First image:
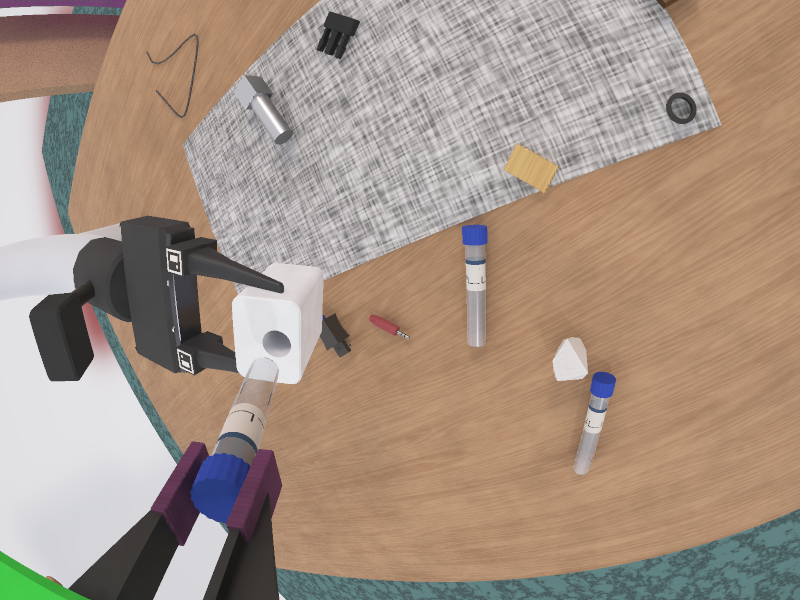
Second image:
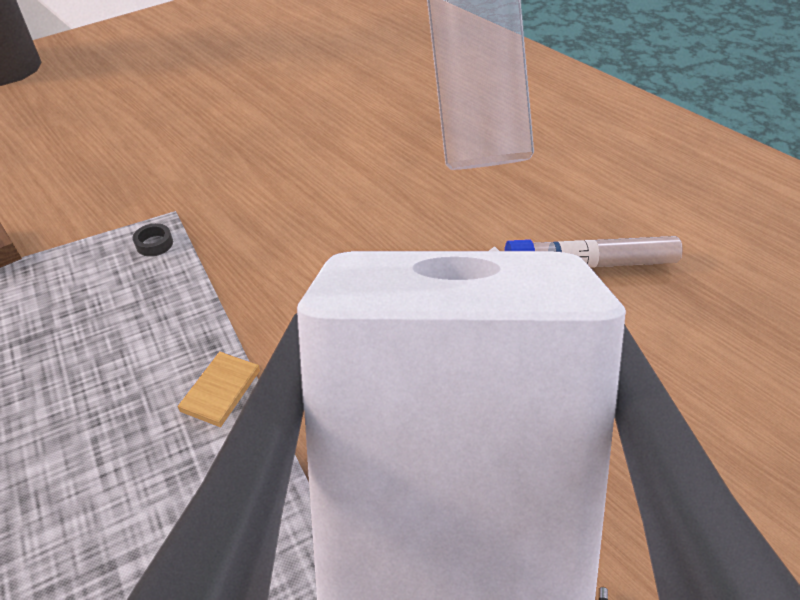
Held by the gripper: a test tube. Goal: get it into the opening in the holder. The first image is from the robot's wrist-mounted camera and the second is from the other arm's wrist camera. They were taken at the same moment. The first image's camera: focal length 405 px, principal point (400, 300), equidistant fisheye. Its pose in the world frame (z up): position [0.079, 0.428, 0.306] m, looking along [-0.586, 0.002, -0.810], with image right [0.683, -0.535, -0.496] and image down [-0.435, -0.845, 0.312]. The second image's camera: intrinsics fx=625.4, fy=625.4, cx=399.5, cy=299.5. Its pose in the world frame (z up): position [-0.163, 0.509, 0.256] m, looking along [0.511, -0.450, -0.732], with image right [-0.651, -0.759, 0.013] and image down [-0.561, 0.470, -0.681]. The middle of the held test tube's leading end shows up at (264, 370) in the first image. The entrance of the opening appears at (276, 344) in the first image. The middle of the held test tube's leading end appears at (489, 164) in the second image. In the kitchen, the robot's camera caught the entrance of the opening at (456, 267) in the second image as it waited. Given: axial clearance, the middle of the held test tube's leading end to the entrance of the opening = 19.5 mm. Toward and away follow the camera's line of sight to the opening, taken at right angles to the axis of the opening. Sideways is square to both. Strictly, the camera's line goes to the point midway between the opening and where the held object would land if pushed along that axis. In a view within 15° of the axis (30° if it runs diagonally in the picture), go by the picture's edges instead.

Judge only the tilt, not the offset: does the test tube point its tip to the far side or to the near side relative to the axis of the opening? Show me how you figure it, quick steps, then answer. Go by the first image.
If it were straight, the test tube would be seen about 37° from end-on
It's seen about 27° from end-on
Its rear end leans 37 - 27 = 10° to the near side, so its tip points to the far side
Final answer: Far side

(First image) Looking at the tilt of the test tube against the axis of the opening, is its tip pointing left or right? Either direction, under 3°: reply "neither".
Left

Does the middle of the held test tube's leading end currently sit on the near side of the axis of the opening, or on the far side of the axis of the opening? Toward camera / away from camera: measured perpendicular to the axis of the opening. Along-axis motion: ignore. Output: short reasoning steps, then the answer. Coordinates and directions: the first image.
The first image: tip at (264, 370), opening at (276, 344)
The second image: tip at (489, 164), opening at (456, 267)
Let g be the gap along the axis, d the offset away from the first image's camera, and s the offset to the right in the first image
s ≈ 1.9 mm
In the first image it looks 15.1 mm out along the axis: 0.54 g + 0.84 d - 0.01 s = 15.1
In the second image it looks 18.6 mm out along the axis: 0.96 g - 0.12 d + 0.23 s = 18.6
Solving: g = 19.6 mm, d = 5.4 mm
Final answer: Far side
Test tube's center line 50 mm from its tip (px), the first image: (246, 420)
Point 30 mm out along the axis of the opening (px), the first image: (259, 371)
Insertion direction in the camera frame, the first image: [0.02, -0.36, 0.93]
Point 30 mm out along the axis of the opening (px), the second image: (458, 103)
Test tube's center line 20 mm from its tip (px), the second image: (478, 48)
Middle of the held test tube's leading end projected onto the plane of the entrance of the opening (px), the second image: (486, 269)
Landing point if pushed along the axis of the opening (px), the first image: (275, 352)
